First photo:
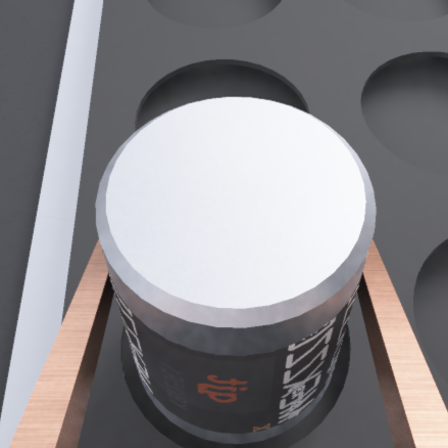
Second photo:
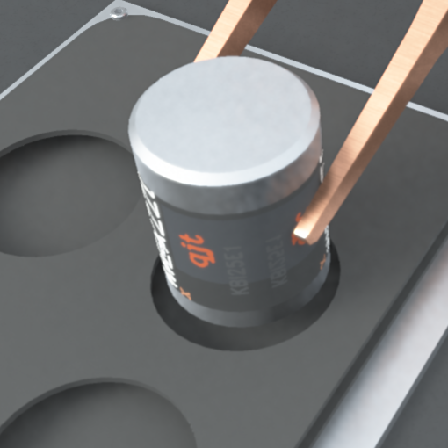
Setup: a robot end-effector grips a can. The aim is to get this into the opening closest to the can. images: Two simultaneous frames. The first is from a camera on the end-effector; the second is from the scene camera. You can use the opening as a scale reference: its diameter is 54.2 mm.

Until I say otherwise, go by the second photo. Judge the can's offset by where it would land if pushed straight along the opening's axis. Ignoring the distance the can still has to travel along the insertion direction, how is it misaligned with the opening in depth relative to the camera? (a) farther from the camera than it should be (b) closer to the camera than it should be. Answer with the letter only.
a
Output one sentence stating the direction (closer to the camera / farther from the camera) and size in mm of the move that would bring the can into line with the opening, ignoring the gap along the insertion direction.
Move it 1.3 mm closer to the camera.
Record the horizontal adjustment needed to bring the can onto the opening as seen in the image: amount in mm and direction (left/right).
1.2 mm left
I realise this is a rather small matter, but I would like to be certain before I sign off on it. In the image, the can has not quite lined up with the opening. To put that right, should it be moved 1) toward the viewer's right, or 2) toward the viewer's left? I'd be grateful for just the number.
2
